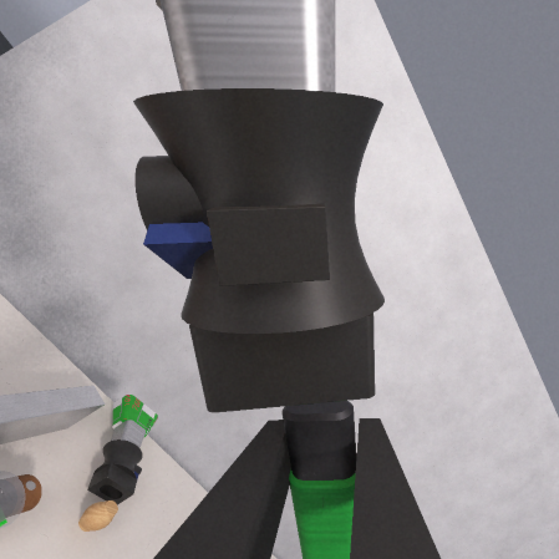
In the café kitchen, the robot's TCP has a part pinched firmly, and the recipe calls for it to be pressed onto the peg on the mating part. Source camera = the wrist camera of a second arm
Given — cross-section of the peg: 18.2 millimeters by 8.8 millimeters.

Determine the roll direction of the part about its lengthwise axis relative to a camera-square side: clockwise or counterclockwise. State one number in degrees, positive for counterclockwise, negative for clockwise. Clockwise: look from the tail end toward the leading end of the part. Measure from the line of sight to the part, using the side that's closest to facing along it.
-5
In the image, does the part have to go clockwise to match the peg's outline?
Yes.
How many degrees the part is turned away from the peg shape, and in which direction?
9° counterclockwise
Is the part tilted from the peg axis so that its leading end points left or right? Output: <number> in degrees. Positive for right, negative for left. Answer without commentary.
-1
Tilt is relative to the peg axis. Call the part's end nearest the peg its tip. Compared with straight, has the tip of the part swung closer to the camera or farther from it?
closer
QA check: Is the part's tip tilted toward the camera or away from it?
The tip is tilted 5° toward the camera.
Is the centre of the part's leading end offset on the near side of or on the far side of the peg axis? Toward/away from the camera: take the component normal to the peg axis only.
Near side
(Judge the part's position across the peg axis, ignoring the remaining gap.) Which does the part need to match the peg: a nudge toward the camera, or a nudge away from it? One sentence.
It needs a nudge away from the camera.
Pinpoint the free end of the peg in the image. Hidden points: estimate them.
(317, 405)
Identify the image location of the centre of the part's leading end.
(295, 379)
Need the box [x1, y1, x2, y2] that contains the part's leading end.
[205, 352, 376, 414]
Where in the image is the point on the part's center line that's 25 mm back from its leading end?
(280, 247)
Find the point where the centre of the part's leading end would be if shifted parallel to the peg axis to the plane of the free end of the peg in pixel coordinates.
(305, 454)
